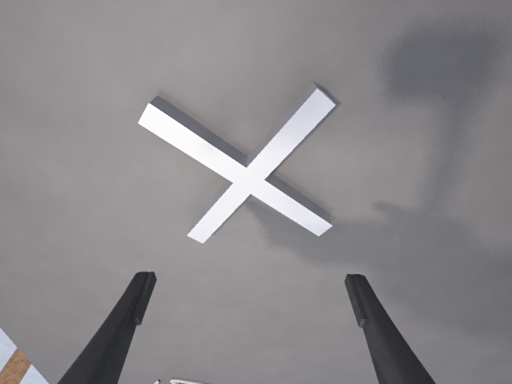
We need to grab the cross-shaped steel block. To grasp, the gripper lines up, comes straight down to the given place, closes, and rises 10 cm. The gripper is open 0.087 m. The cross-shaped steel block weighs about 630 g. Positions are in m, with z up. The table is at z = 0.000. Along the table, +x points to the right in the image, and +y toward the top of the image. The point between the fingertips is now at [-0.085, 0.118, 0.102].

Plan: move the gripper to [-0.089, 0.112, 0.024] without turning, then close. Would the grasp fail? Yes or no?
Yes

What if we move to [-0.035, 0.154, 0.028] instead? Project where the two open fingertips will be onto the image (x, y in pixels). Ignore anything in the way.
[263, 135] and [405, 137]

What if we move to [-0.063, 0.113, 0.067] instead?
[213, 230] and [363, 232]

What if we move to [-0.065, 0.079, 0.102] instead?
[208, 319] and [366, 321]

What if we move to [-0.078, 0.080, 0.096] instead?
[186, 307] and [341, 308]

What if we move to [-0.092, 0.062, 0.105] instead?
[164, 339] and [315, 340]

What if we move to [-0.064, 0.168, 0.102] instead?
[182, 184] and [432, 188]

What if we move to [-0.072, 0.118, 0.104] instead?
[183, 279] and [375, 281]

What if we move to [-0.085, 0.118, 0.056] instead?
[179, 210] and [324, 212]
